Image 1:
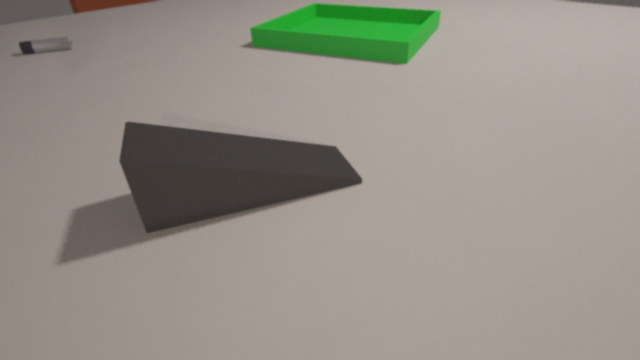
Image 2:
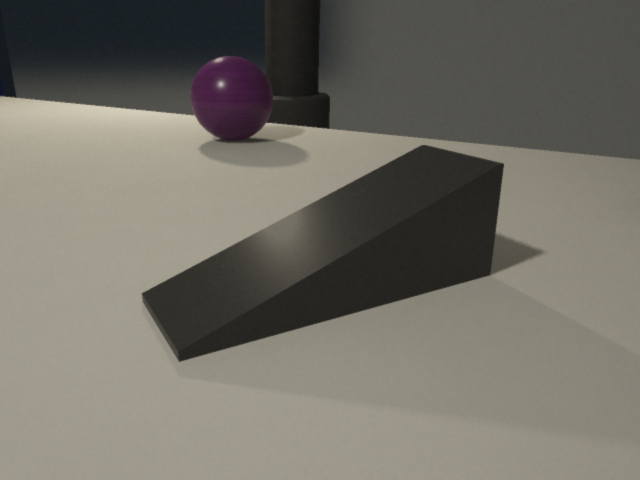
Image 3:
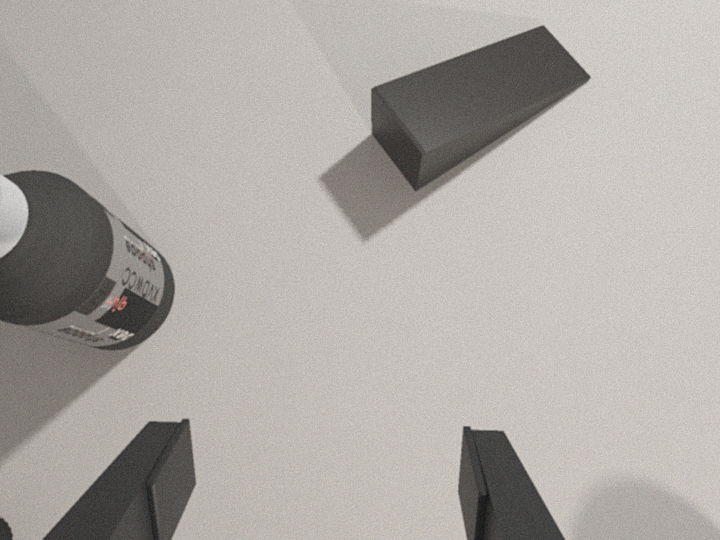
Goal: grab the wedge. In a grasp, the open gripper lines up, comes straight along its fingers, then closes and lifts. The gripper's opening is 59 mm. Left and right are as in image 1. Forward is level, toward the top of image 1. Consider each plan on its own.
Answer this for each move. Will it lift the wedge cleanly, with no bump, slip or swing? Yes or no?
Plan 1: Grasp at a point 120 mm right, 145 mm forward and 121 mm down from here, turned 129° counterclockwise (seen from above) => Yes
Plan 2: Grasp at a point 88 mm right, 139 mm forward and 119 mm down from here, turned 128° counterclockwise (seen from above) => Yes
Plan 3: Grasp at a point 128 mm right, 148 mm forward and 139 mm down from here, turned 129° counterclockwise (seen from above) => No
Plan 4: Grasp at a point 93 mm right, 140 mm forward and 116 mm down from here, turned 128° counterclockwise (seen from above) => Yes
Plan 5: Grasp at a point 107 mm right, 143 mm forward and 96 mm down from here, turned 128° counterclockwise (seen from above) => No
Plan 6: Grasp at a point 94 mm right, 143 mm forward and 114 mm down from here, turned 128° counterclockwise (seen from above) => Yes
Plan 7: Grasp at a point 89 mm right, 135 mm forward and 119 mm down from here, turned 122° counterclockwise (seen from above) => Yes
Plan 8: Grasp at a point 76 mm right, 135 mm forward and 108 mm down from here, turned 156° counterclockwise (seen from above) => No
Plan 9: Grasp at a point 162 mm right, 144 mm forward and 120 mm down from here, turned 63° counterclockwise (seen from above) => No
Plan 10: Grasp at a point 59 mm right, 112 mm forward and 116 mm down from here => No
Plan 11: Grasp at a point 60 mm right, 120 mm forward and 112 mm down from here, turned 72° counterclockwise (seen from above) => No
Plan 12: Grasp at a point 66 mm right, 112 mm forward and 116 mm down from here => No
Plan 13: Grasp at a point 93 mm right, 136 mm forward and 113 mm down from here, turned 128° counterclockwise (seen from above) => Yes
